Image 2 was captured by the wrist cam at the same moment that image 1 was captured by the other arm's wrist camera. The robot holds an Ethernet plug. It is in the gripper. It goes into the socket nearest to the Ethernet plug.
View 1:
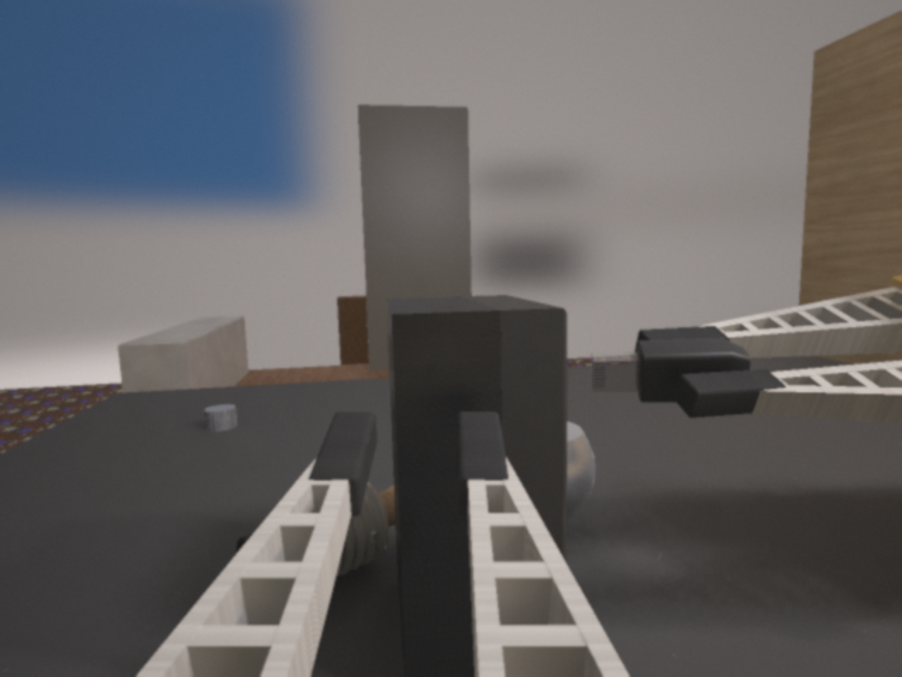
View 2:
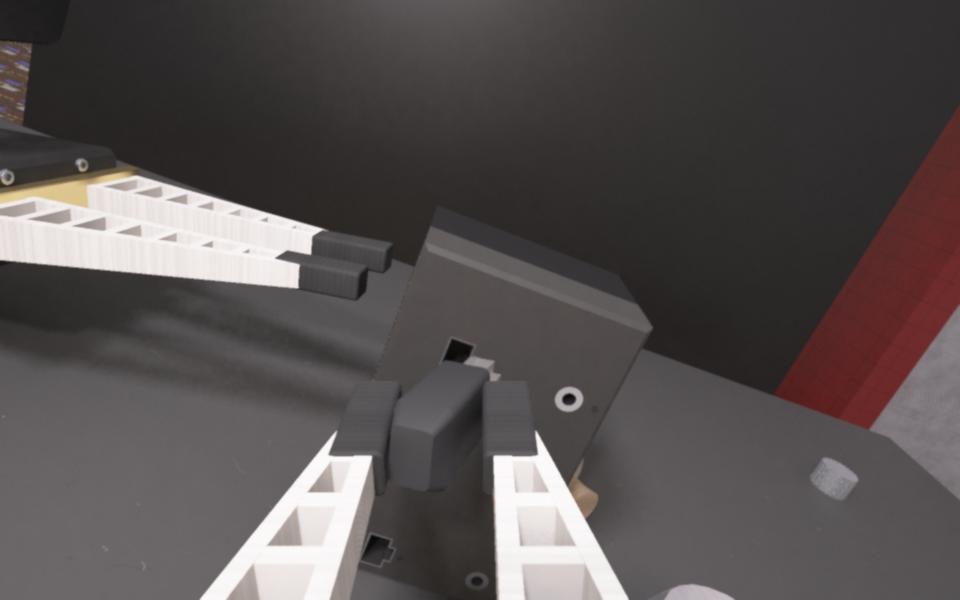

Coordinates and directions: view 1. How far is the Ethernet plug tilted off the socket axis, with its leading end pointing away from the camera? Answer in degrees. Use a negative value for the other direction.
18.5

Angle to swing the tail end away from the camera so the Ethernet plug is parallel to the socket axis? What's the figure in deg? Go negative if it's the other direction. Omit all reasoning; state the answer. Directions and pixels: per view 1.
18.5

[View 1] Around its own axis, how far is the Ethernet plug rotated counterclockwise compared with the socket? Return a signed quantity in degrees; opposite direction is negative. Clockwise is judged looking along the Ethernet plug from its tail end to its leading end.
16.8

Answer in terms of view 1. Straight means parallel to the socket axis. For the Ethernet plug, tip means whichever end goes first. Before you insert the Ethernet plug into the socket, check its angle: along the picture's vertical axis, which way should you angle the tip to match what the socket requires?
Down

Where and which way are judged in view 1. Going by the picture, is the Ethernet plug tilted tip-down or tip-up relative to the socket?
tip-up

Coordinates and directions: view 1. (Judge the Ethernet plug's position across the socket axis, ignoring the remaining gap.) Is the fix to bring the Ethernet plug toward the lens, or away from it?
Toward the lens, 4 mm.
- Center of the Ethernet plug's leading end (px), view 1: (592, 372)
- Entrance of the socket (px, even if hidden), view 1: (547, 394)
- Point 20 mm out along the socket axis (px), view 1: (606, 391)
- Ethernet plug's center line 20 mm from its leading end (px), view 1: (654, 371)
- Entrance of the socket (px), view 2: (455, 359)
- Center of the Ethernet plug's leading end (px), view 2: (480, 379)
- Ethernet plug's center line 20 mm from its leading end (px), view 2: (456, 406)
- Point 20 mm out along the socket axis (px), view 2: (452, 393)
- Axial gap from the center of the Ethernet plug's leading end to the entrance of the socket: 17 mm
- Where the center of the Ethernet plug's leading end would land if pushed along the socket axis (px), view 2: (480, 350)
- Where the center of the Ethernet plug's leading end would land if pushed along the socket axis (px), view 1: (542, 375)
